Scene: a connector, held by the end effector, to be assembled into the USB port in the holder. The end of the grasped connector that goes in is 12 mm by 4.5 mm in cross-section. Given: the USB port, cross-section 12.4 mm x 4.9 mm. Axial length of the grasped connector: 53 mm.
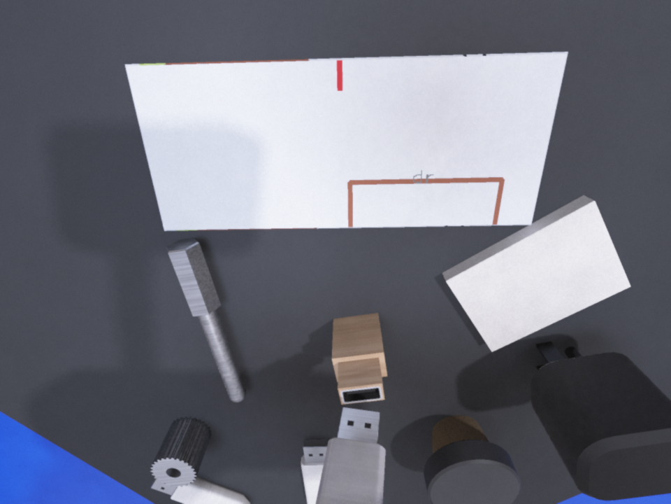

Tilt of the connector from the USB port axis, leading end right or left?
right
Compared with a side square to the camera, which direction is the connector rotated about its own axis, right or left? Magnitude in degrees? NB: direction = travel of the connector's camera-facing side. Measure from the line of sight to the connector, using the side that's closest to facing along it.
left, 3.5°
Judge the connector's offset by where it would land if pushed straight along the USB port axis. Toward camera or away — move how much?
0.8 mm toward the camera.
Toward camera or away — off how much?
0.8 mm away from the camera.
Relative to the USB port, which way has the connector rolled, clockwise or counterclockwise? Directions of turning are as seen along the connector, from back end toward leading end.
clockwise
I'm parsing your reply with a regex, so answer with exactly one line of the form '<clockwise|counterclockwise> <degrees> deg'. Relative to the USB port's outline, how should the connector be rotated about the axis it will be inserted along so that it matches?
counterclockwise 10.0 deg
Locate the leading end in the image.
(361, 414)
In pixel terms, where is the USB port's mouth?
(361, 395)
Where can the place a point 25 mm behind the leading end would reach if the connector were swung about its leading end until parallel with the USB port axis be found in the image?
(365, 492)
